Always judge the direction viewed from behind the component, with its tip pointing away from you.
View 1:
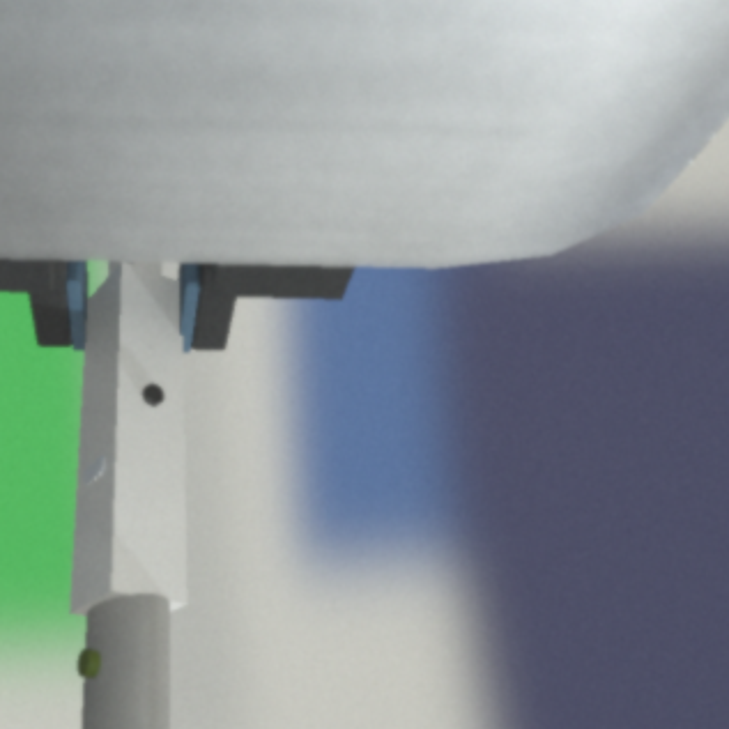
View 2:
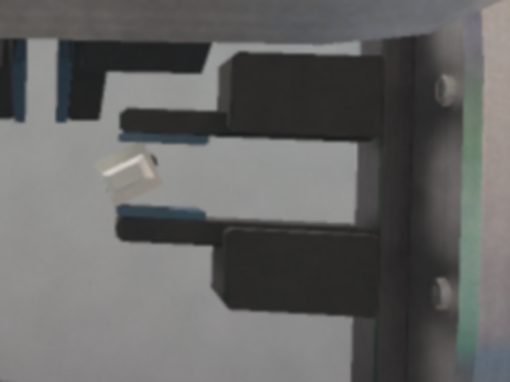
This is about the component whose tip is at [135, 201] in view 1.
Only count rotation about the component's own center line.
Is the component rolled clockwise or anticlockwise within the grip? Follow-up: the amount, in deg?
28 degrees clockwise
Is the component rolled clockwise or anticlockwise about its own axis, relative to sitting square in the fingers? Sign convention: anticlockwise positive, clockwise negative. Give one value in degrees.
-28
